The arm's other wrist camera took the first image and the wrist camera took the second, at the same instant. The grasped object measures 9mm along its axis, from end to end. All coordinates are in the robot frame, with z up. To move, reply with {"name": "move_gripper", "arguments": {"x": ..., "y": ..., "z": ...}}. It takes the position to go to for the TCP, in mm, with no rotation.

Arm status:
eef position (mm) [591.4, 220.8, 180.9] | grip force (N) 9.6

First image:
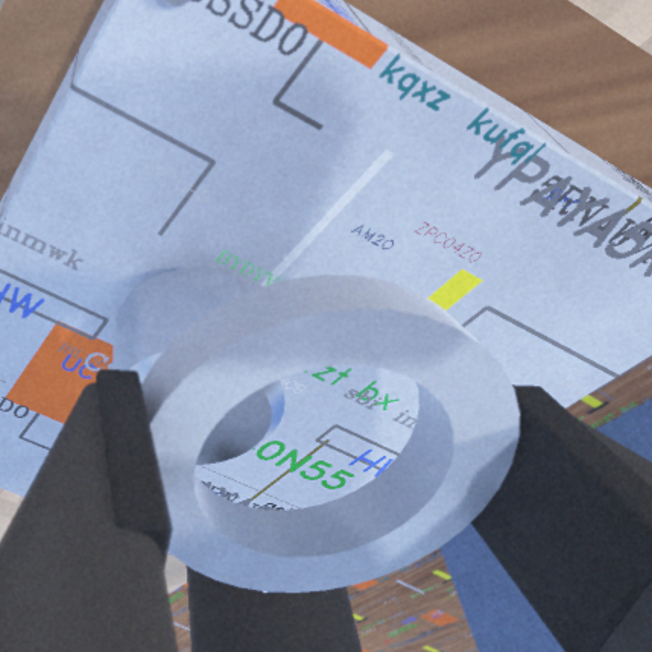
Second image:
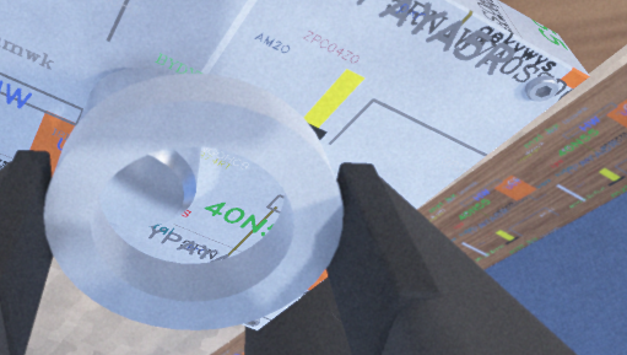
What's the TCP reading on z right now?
180.9
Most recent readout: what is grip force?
9.6 N
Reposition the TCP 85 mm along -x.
{"name": "move_gripper", "arguments": {"x": 506.4, "y": 220.8, "z": 180.9}}
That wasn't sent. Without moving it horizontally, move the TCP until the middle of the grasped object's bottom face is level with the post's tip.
{"name": "move_gripper", "arguments": {"x": 591.4, "y": 220.8, "z": 176.1}}
